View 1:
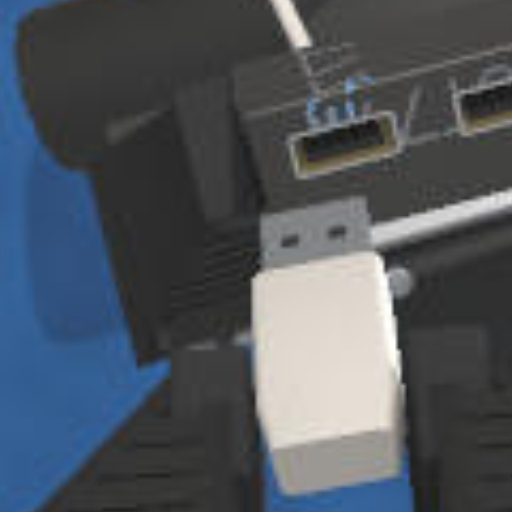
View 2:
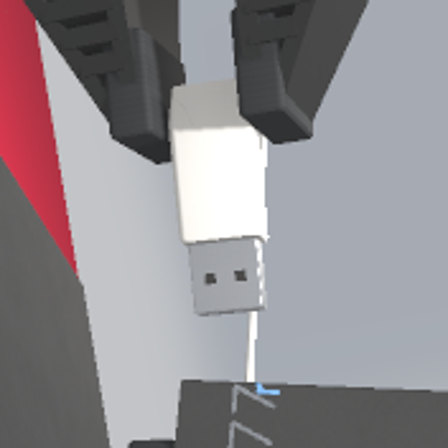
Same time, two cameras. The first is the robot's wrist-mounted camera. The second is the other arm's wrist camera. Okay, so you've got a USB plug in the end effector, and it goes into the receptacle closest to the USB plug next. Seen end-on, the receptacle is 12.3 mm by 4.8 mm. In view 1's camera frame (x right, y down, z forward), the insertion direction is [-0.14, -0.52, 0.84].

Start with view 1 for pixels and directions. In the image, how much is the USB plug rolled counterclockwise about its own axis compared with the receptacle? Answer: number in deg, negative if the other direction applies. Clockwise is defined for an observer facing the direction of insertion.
0.9

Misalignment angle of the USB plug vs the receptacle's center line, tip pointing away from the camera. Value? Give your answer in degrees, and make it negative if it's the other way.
-11.0

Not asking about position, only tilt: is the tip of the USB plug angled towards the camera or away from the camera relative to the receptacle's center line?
towards

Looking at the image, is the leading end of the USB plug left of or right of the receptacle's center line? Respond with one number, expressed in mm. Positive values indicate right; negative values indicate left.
-6.4

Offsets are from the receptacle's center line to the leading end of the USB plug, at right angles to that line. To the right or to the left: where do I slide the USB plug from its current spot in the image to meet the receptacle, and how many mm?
To the right, 6.4 mm

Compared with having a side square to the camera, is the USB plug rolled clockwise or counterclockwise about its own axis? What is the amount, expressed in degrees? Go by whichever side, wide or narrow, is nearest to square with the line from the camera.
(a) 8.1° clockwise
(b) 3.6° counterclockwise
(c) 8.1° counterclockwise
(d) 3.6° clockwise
c

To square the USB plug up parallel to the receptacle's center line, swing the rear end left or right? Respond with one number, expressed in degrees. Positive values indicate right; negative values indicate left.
9.2

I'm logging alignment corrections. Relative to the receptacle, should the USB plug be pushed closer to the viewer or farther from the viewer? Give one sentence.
It should be pushed closer to the viewer.

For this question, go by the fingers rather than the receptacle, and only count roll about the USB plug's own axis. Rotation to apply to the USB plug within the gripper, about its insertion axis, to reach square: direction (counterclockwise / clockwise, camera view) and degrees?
clockwise, 8.1°

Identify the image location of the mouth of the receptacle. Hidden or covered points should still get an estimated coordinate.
(345, 144)

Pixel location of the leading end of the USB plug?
(315, 220)

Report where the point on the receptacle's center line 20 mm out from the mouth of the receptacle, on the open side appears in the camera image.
(373, 212)

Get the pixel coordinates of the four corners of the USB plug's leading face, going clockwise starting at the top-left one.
(259, 215), (363, 194), (370, 225), (268, 245)

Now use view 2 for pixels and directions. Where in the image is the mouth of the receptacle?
(261, 398)

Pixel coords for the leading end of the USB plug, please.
(231, 312)

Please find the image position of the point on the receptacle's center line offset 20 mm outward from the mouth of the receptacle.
(270, 286)

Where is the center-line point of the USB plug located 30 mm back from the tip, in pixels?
(214, 136)

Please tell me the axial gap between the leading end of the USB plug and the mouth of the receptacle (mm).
14.7 mm

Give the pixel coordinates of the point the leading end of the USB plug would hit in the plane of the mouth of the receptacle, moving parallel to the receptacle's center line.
(223, 394)

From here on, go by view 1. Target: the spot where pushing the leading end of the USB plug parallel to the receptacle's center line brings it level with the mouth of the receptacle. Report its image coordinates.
(298, 170)
